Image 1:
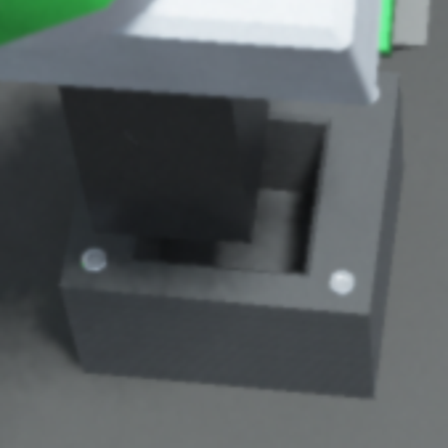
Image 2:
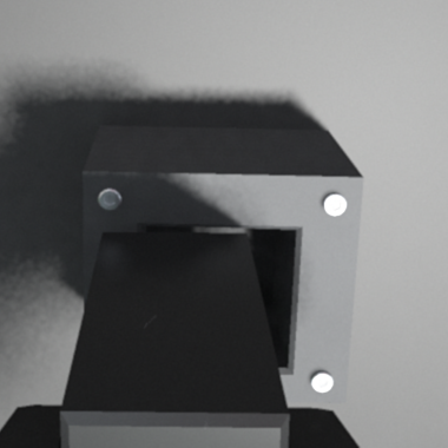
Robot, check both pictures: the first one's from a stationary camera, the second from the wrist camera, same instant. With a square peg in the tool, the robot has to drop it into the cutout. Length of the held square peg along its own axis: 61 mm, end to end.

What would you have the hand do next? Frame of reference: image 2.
Move the square peg 0.009 m right and 0.002 m away from the camera. Then slide it straight in.

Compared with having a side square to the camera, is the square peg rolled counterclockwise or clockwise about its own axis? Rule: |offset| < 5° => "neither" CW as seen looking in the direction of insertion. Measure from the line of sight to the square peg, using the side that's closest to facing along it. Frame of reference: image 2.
neither
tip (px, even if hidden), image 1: x=183, y=171
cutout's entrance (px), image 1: x=230, y=187
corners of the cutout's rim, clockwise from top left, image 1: x=158, y=106, x=326, y=121, x=304, y=271, x=132, y=256
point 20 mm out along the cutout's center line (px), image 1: x=222, y=133
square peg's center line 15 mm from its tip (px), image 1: x=175, y=130
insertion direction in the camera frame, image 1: [-0.01, 0.47, 0.88]
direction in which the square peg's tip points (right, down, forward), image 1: [-0.01, 0.47, 0.88]
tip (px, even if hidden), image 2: x=174, y=295
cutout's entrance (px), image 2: x=216, y=300
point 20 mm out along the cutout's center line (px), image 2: x=222, y=352
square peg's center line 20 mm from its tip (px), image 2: x=174, y=347
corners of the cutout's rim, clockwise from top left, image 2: x=141, y=227, x=297, y=231, x=288, y=370, x=140, y=366
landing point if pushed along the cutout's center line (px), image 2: x=174, y=292
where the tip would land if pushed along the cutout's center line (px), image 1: x=183, y=175

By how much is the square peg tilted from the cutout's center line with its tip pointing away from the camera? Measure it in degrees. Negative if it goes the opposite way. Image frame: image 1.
0
